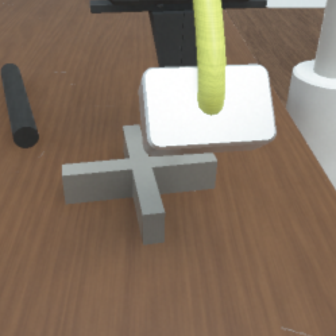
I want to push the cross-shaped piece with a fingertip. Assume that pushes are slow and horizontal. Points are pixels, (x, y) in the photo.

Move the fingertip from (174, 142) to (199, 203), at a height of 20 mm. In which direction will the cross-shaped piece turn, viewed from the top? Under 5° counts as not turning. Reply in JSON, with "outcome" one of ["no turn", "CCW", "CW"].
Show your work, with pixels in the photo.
In the photo, it goes mostly down.
The center of mass is at (140, 176). Projected to the push's height, it's at (140, 169).
The push's line passes right of the center of mass.
Pushing down, right of the center of mass, turns it clockwise.
Answer: {"outcome": "CW"}
